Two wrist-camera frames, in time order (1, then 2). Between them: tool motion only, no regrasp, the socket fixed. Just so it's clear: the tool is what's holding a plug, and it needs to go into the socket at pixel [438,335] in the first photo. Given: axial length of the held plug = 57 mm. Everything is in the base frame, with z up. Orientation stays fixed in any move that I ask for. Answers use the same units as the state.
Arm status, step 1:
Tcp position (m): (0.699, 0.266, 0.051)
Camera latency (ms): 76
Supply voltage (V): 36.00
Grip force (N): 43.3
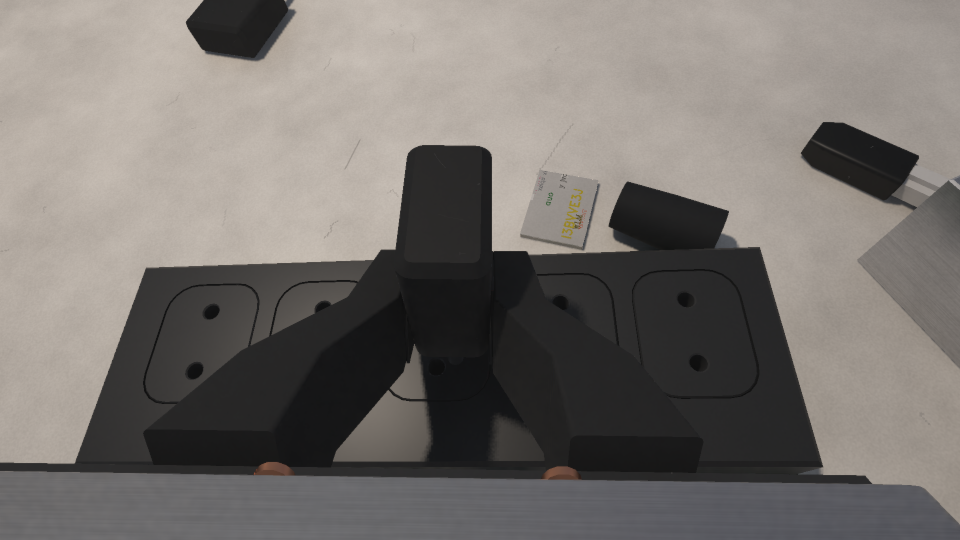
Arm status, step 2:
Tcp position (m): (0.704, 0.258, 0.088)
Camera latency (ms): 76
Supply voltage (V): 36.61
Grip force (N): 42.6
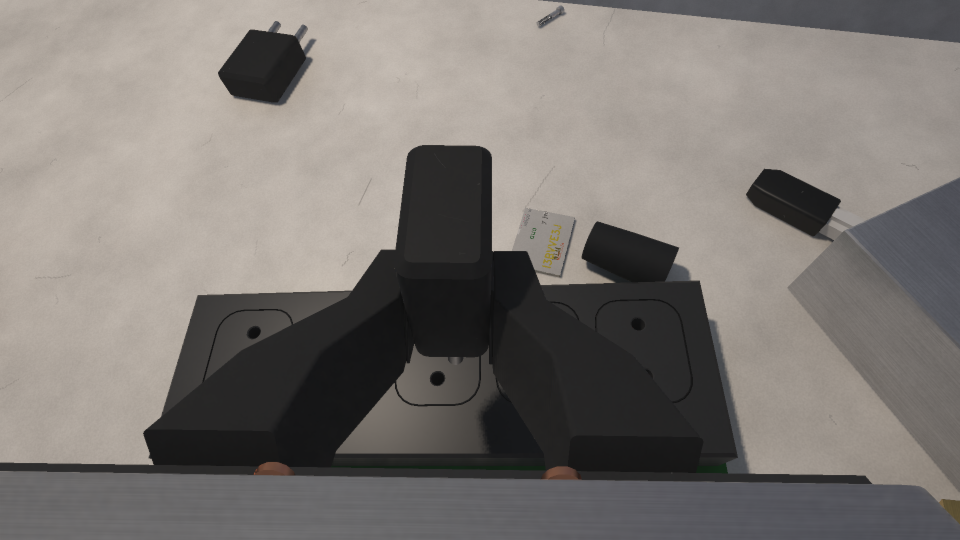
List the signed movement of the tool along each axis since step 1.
(0.005, -0.008, 0.037)
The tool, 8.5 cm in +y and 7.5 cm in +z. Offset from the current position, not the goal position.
(0.000, 0.085, 0.075)
